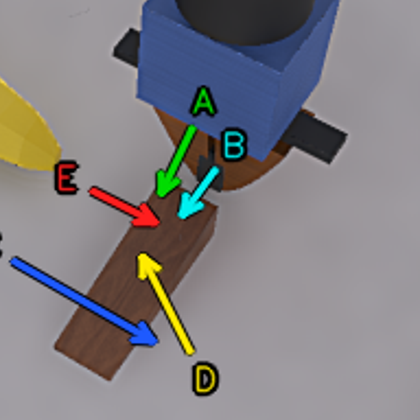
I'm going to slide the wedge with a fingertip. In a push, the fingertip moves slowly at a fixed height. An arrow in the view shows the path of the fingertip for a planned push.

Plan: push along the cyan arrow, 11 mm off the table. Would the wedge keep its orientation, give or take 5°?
Yes
